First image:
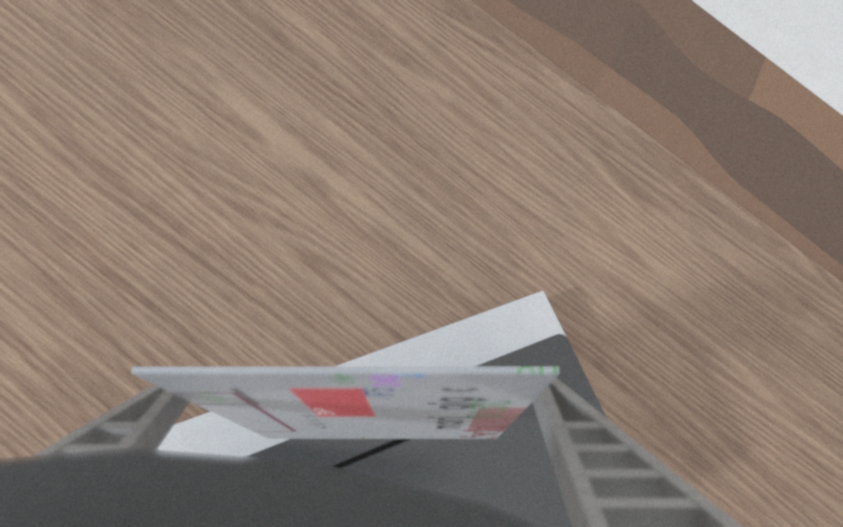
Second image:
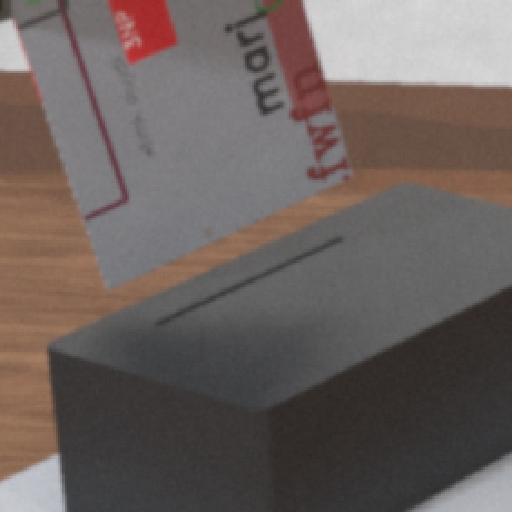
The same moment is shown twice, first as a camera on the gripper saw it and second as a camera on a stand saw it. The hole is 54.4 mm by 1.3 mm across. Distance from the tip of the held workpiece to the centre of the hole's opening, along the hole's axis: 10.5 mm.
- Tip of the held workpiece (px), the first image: (382, 436)
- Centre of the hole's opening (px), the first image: (386, 446)
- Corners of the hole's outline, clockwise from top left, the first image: (285, 485), (475, 406), (477, 410), (287, 490)
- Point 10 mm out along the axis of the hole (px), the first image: (394, 439)
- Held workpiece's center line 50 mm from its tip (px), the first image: (366, 408)
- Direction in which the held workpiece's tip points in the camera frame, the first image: [0.00, 0.31, 0.95]
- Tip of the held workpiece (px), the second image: (231, 232)
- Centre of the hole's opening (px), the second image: (251, 279)
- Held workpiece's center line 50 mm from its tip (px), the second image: (161, 8)
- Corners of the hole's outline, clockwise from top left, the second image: (156, 321), (335, 238), (340, 240), (161, 323)
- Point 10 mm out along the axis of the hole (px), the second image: (247, 232)
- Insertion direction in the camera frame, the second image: [-0.02, 0.89, 0.46]
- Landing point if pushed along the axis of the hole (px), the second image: (236, 282)
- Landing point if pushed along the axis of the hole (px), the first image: (374, 444)

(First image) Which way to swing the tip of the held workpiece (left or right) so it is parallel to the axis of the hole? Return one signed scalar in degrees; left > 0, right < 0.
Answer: 14

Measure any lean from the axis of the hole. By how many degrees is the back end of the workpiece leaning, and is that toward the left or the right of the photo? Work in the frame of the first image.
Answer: 14°, toward the left.

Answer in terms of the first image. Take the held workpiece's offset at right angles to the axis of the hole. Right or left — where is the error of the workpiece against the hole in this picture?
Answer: Left

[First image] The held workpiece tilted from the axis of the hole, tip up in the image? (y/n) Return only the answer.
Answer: Yes

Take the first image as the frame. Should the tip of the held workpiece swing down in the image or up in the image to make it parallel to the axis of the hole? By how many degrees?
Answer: Down, 5°

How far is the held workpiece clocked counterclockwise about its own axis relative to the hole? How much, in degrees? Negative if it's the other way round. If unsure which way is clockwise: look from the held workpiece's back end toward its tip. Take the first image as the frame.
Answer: -24

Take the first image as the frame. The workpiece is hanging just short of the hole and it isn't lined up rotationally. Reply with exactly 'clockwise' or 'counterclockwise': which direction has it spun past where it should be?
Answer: clockwise

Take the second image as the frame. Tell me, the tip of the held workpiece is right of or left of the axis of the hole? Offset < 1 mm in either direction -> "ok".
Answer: Left
